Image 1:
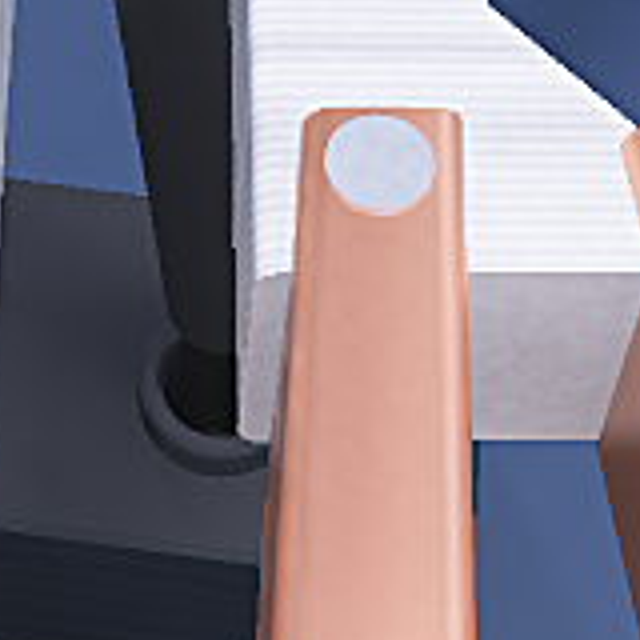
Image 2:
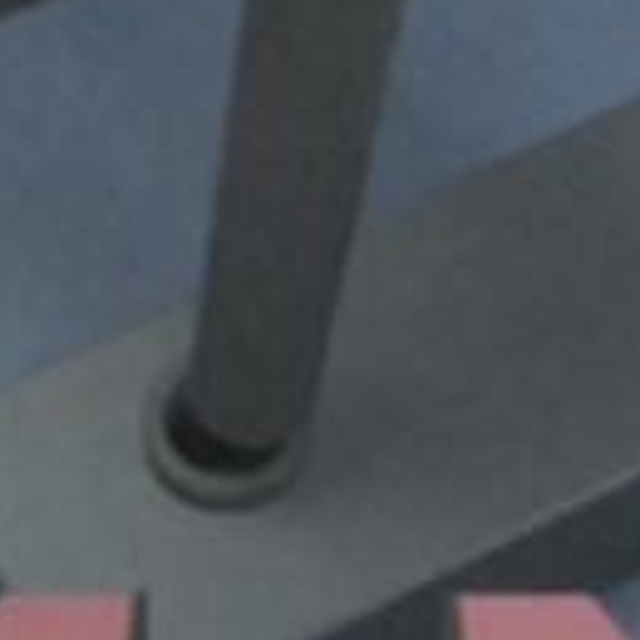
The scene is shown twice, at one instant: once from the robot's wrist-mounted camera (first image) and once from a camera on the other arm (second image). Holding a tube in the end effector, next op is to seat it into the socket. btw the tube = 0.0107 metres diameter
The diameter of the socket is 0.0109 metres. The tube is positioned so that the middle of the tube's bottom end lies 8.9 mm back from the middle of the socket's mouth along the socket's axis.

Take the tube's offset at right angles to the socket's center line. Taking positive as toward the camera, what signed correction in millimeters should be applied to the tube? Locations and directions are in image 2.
-2.2 mm
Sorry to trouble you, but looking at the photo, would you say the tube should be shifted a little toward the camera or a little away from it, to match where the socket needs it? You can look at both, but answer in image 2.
away
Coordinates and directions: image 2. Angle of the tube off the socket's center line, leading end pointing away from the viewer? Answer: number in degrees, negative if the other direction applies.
-5
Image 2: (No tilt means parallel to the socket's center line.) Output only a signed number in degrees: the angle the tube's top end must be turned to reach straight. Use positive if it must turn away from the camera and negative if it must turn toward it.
-5
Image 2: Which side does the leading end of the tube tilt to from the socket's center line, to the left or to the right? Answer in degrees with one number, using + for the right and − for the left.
-4
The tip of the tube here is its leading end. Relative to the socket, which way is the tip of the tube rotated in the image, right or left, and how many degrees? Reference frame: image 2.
Left, 4 degrees
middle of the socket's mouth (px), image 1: (223, 376)
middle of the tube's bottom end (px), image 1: (227, 295)
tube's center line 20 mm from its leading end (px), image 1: (211, 174)
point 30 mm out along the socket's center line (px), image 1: (240, 190)
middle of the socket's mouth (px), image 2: (227, 417)
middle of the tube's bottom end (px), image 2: (250, 391)
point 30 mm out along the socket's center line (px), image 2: (236, 231)
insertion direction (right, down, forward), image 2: [-0.05, 0.49, 0.87]
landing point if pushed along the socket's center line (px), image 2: (247, 440)
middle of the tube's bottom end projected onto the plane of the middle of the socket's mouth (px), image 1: (222, 346)
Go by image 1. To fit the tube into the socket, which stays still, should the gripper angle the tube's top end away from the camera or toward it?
Angle the top end 2 degrees away from the camera.
